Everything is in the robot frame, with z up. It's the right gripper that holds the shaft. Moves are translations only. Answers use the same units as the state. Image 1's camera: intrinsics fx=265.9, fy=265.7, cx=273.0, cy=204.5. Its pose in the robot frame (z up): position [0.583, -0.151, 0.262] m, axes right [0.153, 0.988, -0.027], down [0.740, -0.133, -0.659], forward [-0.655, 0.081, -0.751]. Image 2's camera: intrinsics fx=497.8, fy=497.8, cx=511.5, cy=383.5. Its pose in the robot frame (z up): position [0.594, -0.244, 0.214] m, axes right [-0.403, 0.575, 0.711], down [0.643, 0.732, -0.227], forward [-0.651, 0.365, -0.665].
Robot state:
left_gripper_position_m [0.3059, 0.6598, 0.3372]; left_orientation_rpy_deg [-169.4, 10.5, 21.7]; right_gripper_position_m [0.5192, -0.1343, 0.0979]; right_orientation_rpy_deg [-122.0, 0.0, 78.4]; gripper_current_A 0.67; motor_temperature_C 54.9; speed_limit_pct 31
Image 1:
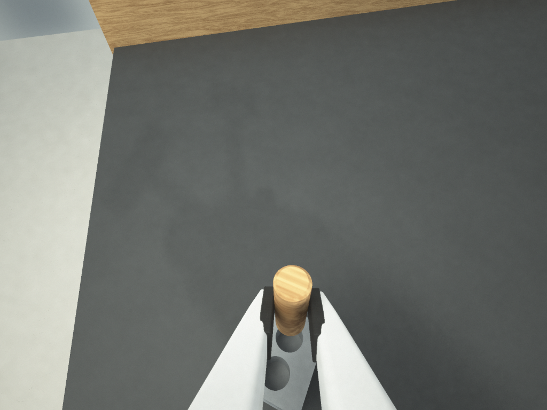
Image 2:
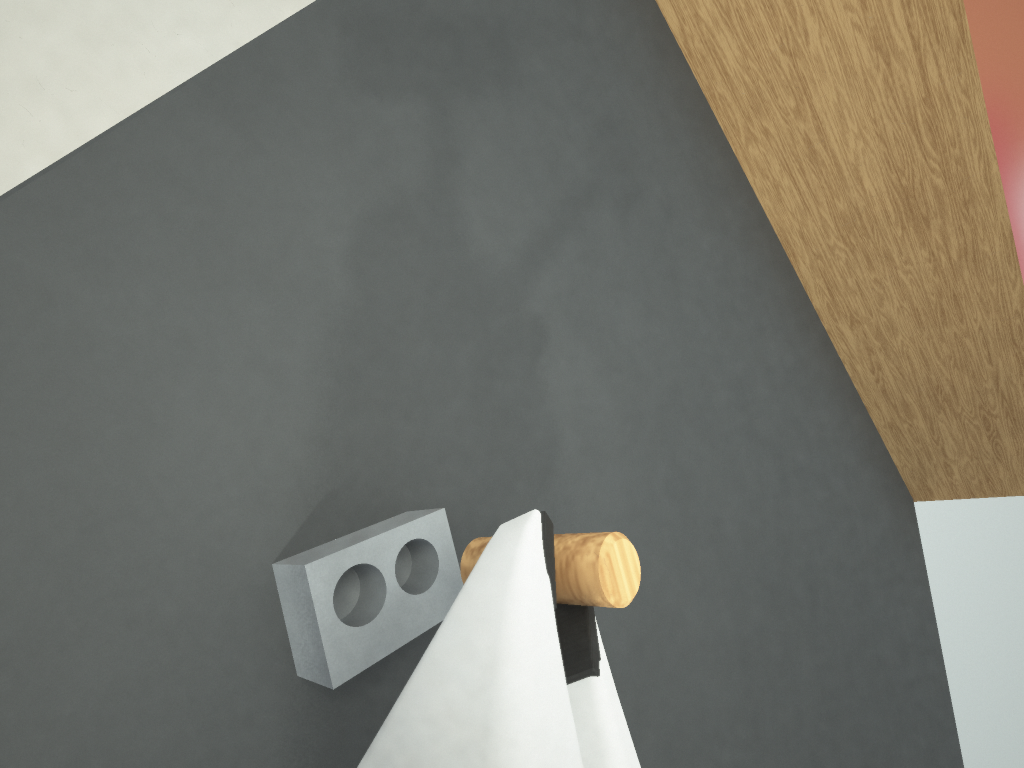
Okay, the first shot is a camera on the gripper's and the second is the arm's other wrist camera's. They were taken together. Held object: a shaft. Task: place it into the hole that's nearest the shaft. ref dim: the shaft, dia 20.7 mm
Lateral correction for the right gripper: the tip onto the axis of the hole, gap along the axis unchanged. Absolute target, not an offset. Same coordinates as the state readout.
[0.5197, -0.1344, 0.0979]
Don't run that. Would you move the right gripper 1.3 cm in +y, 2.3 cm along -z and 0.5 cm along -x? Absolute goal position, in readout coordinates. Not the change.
[0.5142, -0.1213, 0.0749]
